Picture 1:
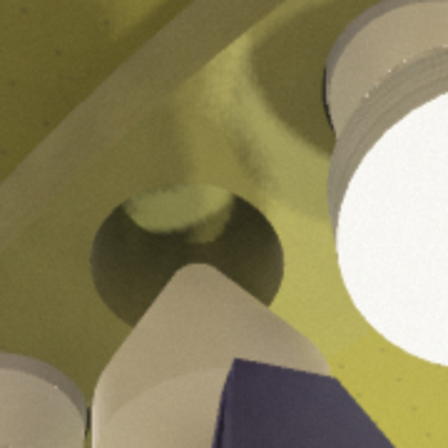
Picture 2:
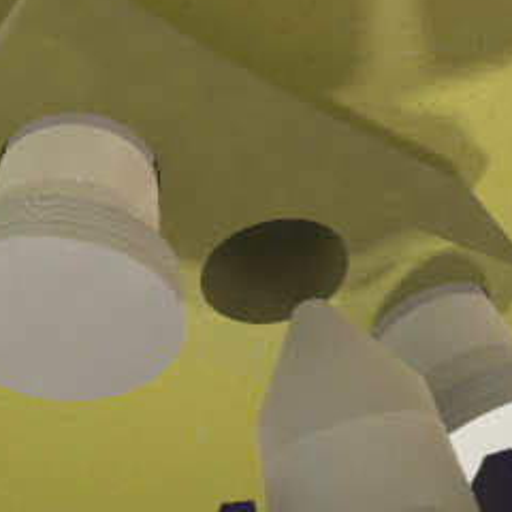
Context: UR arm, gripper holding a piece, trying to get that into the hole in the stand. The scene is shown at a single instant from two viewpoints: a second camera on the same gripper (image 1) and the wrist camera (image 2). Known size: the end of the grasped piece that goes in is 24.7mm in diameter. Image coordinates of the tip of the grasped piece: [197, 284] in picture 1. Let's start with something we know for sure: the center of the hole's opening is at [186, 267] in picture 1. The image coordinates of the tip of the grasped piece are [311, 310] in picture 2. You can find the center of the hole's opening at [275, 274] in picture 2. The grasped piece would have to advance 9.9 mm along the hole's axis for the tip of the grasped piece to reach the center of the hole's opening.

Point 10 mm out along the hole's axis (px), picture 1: [184, 310]
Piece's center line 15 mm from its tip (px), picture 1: [208, 362]
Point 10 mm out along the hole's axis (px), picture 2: [285, 311]
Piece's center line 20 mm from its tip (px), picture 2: [338, 403]
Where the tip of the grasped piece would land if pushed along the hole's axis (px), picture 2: [299, 275]
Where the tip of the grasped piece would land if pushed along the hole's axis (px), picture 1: [199, 242]
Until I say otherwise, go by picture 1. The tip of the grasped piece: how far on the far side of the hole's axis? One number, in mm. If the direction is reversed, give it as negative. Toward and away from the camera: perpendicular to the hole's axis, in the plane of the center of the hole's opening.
-4
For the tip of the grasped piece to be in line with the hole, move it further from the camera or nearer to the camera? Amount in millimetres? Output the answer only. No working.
4 mm further
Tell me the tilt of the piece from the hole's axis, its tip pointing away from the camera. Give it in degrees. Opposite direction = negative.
0
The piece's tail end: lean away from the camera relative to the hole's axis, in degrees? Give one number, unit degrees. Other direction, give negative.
0
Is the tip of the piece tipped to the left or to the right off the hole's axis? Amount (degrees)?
6 degrees left
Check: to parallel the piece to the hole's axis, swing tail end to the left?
Yes
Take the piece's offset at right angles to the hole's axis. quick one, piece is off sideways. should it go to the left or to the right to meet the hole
to the left
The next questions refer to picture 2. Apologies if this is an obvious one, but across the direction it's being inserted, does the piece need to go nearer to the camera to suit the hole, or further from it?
nearer
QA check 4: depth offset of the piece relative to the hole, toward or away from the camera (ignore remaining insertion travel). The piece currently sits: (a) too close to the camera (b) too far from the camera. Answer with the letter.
b
